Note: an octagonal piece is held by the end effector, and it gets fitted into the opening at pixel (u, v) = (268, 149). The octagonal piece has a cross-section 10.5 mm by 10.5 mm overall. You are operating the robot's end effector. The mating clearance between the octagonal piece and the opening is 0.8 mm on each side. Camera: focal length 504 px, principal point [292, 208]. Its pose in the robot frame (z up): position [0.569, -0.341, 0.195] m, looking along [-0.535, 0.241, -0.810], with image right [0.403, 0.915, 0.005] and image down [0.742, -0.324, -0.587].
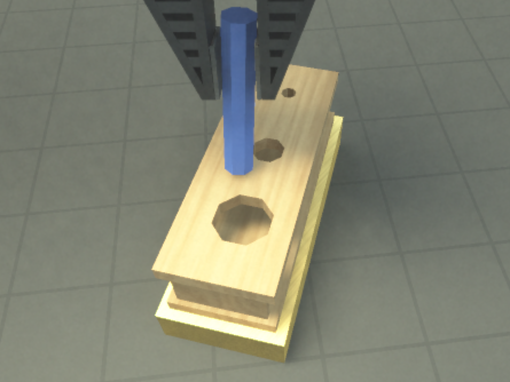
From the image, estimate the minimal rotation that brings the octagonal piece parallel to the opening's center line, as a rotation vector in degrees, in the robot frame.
[7, 5, 0]
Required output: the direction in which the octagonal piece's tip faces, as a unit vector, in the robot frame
[0.09, -0.12, -0.99]
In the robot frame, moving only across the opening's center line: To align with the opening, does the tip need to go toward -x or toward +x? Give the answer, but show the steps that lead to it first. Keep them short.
Move to the right ≈ 11.6 mm, along [0.30, 0.95, 0.00]
Move away from the viewer ≈ 8.8 mm, along [-0.95, 0.30, 0.00]
x: 11.6 × 0.3 + 8.8 × -0.95 = -4.9 mm
So: -x
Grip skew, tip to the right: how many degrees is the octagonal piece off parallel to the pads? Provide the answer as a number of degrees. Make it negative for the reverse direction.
-5
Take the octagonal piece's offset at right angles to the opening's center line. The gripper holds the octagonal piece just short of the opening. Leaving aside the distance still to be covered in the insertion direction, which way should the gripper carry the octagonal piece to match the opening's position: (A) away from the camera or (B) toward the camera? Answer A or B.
A
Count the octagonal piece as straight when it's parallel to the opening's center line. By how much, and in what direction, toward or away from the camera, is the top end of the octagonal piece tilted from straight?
7° away from the camera
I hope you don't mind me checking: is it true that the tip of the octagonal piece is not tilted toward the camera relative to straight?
No
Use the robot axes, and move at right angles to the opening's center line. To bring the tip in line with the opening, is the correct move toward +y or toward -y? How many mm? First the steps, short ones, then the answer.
Move to the right ≈ 11.6 mm, along [0.30, 0.95, 0.00]
Move away from the viewer ≈ 8.8 mm, along [-0.95, 0.30, 0.00]
y: 11.6 × 0.95 + 8.8 × 0.3 = 13.7 mm
So: +y, 13.7 mm
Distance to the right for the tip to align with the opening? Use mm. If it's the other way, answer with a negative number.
11.6
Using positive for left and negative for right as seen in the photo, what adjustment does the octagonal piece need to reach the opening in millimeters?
-11.6 mm
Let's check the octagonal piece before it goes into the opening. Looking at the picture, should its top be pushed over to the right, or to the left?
Left
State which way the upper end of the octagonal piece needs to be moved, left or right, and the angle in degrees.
Left, 5 degrees
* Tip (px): [239, 165]
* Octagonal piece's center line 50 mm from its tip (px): [239, 43]
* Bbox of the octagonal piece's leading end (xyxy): [224, 156, 253, 175]
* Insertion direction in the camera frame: [-0.01, 0.59, 0.81]
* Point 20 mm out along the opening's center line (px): [266, 111]
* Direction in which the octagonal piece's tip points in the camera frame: [-0.08, 0.69, 0.72]
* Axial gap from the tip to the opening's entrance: 2.1 mm
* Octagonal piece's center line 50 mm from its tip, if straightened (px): [225, 55]
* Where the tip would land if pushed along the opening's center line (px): [239, 169]
